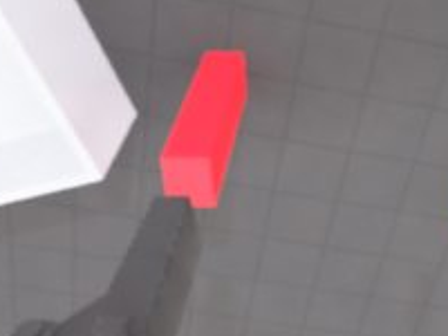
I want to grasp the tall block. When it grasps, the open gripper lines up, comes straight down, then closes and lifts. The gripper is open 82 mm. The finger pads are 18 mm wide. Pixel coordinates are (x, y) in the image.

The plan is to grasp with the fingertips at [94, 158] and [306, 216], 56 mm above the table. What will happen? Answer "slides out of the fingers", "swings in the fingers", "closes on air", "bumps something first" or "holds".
slides out of the fingers
